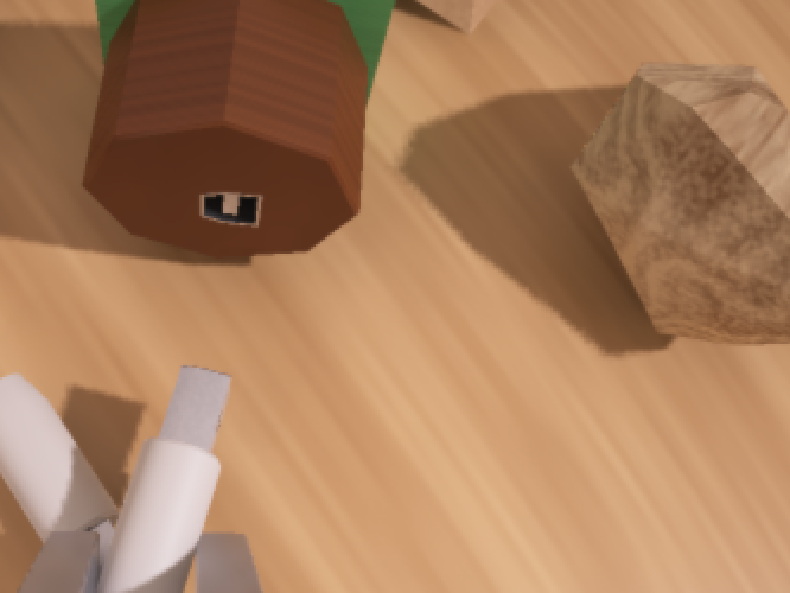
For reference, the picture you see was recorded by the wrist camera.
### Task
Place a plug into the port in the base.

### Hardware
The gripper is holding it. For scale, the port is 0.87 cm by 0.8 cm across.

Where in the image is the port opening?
(230, 208)

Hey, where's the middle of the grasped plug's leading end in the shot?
(206, 377)

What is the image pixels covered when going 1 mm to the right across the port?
6.7

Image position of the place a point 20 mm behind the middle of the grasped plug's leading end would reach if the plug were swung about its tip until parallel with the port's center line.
(190, 511)

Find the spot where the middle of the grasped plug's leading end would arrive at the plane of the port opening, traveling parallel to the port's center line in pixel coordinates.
(225, 217)

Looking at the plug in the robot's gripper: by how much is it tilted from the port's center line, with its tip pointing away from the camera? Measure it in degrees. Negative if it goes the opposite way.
+0.4

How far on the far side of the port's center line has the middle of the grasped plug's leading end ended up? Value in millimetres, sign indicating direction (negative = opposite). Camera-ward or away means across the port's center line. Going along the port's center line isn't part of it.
+3.1

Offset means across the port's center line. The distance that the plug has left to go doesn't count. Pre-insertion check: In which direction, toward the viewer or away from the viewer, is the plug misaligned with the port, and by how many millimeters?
Away from the viewer, 3.1 mm

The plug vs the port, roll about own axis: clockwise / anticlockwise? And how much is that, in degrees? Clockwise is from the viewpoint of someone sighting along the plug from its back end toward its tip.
0.0°

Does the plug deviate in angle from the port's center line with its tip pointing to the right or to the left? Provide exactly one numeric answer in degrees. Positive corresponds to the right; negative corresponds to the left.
+10.1
